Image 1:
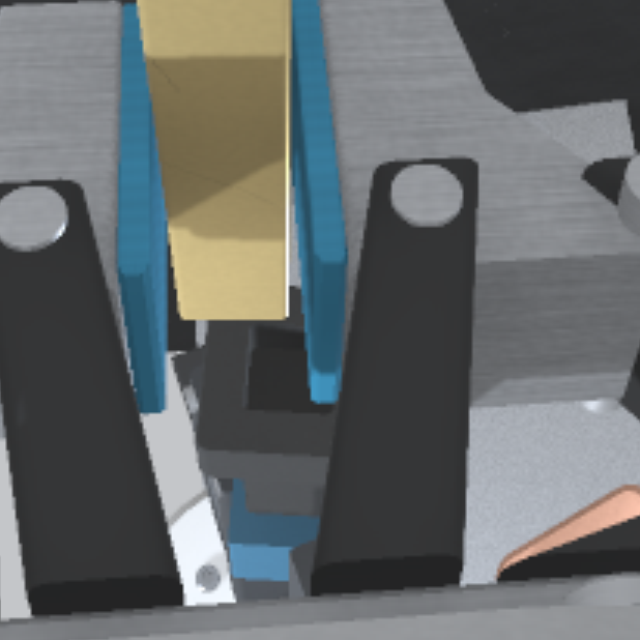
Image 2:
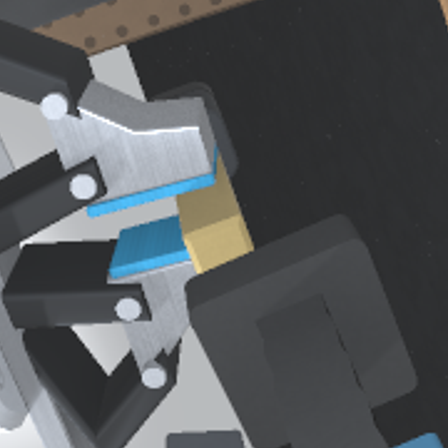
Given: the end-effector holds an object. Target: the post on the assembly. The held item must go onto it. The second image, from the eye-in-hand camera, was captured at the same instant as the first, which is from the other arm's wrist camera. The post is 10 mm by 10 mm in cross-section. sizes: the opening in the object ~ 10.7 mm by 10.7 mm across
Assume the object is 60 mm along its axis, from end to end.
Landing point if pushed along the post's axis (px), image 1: (292, 206)
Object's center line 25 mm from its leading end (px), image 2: (335, 428)
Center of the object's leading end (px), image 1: (290, 367)
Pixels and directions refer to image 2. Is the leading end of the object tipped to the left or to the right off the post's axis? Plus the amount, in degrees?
0 deg
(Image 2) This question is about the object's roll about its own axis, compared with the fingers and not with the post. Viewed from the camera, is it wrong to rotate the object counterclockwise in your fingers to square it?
Yes
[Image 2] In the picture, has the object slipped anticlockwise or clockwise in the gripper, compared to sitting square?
anticlockwise
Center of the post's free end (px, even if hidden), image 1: (235, 273)
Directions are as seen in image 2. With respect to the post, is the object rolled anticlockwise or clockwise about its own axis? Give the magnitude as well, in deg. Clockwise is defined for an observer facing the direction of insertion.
Anticlockwise, 4 deg
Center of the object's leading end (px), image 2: (295, 319)
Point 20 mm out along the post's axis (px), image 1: (240, 358)
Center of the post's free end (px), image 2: (222, 254)
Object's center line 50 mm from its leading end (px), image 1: (290, 504)
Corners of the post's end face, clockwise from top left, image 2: (188, 240), (238, 221), (255, 267), (206, 286)
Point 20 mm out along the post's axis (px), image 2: (237, 307)
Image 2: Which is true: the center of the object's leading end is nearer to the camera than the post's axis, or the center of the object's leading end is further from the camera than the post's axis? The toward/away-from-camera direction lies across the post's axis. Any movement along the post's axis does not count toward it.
Nearer
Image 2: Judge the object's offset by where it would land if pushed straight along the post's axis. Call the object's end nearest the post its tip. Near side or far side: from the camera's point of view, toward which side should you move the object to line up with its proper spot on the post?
Far side
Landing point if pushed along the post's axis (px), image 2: (252, 209)
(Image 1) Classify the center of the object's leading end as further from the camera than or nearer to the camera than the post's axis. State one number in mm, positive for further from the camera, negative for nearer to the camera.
6.8
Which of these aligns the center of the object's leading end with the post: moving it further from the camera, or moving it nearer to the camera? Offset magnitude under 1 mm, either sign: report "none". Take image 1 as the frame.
Nearer
